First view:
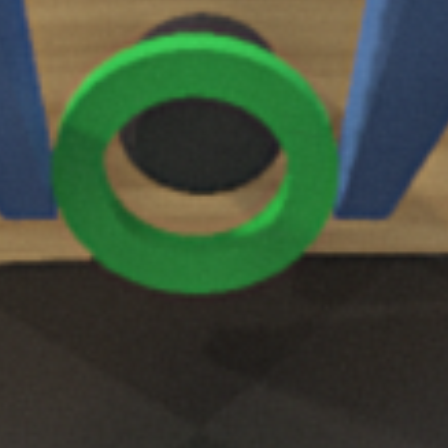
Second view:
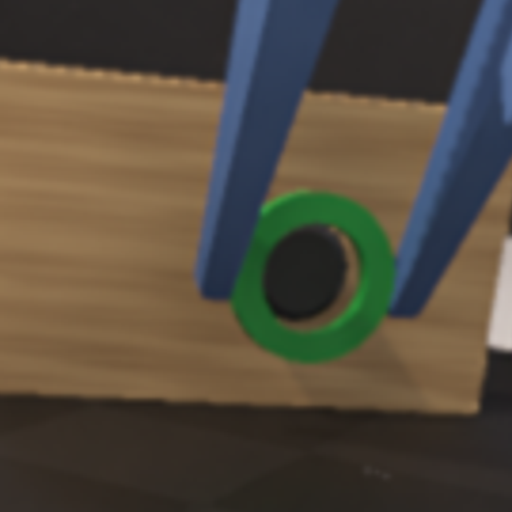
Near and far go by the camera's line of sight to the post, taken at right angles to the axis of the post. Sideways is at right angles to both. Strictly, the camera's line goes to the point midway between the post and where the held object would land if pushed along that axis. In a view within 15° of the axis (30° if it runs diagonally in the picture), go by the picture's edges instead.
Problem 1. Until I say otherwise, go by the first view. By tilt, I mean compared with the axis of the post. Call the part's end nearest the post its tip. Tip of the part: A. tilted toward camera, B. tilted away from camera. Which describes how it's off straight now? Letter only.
B
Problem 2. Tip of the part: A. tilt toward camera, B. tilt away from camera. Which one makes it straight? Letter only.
A
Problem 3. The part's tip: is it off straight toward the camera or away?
Away, by 3°.
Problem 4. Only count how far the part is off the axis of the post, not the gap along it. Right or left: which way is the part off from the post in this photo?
It's off to the left.
